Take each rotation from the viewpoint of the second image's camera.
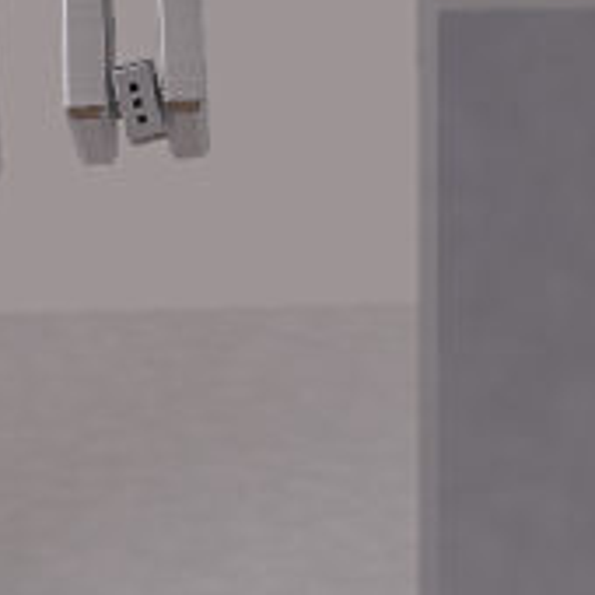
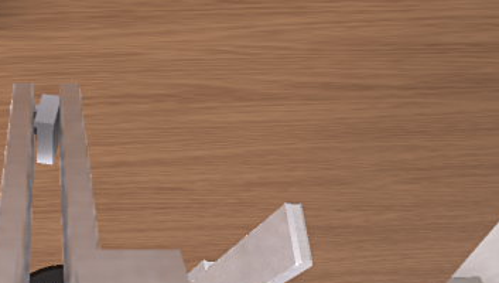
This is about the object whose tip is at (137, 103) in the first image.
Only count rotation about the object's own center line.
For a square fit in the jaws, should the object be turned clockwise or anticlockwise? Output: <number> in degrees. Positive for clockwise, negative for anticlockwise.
-11

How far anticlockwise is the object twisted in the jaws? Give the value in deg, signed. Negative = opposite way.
-11
